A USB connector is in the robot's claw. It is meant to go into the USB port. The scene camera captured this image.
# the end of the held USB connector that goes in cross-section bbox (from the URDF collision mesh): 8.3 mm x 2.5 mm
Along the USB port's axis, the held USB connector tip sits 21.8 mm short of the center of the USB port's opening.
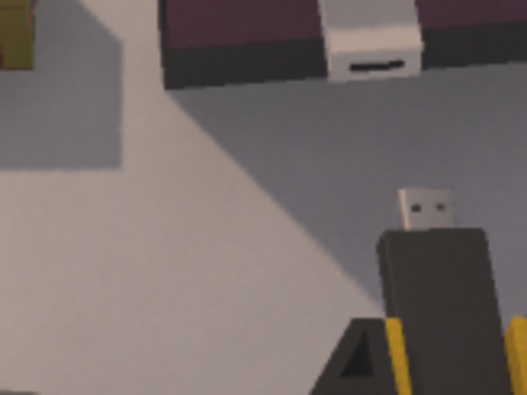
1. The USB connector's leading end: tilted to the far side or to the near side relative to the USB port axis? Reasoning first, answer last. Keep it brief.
If it were straight, the USB connector would be seen about 60° from end-on
It's seen about 66° from end-on
Its rear end leans 66 - 60 = 6° to the far side, so its leading end points to the near side
So: Near side

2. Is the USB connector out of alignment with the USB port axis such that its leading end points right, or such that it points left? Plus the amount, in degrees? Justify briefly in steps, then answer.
Leading end at (423, 190)
20 mm back along its center line: (443, 323)
If it were straight, that would be at (444, 316)
The difference has a component of 1.7 px left
At about 7.27 px/mm, that's 1.7 / 7.27 = 0.2 mm
Its rear end leans asin(0.2 / 20) = 1° that way, so its leading end points right
So: Right, 1°

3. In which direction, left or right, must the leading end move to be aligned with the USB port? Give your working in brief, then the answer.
Leading end at (423, 190), USB port at (376, 65)
Gap along the axis ≈ 21.8 mm
Pushed straight in, it lands at (401, 63)
Its miss has a component of 25.6 px right
Scale that way ≈ 6.73 px/mm
Offset = 25.6 / 6.73 = 3.8 mm
So: Left

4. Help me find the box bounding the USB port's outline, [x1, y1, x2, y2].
[348, 59, 404, 72]

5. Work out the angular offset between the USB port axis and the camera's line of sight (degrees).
57°

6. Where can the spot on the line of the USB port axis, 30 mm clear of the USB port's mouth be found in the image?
(404, 243)
